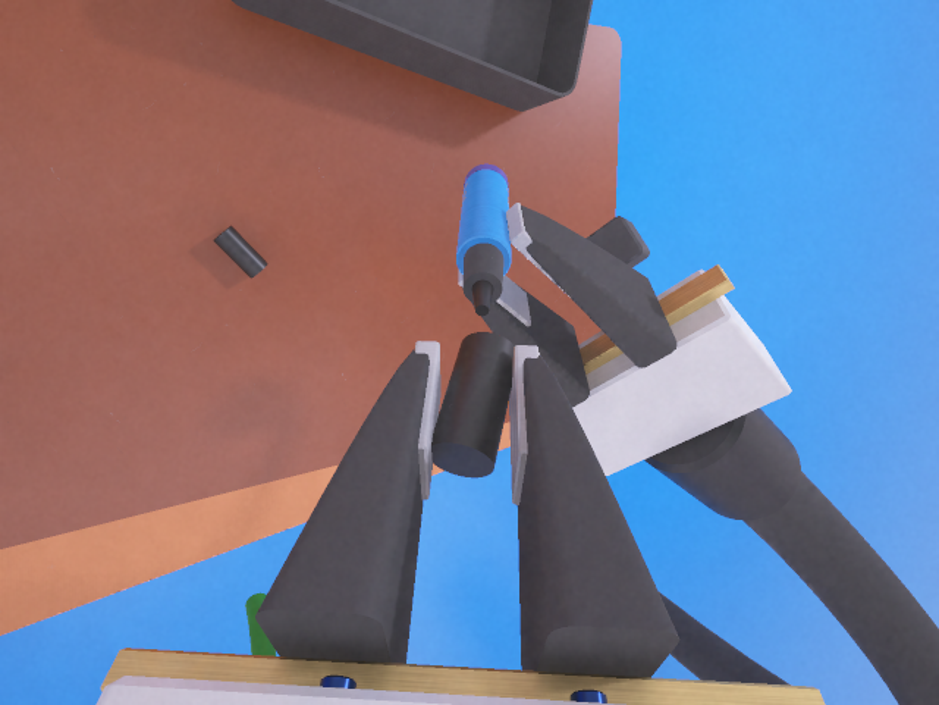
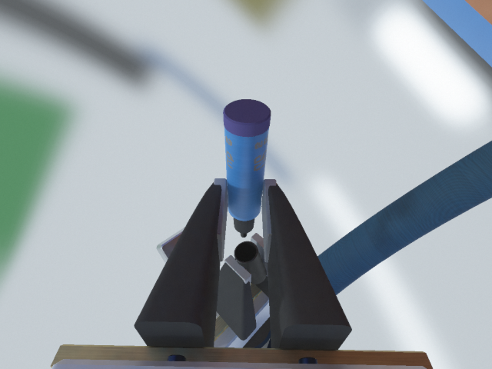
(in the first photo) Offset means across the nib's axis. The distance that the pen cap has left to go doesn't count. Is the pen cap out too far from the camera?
Yes

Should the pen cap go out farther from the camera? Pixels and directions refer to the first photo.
No

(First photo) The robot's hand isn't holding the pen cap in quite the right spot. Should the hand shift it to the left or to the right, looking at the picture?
It should shift it to the left.

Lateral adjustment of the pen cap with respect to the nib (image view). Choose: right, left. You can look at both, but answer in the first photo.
Left

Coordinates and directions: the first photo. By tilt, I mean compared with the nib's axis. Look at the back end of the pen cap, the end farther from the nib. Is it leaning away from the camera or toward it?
Away

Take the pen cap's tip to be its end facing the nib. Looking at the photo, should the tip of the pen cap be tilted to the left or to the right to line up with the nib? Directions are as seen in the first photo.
To the left.

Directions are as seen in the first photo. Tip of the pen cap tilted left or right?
Right

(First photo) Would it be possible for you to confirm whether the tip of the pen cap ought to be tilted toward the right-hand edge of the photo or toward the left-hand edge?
It ought to be tilted toward the left-hand edge.
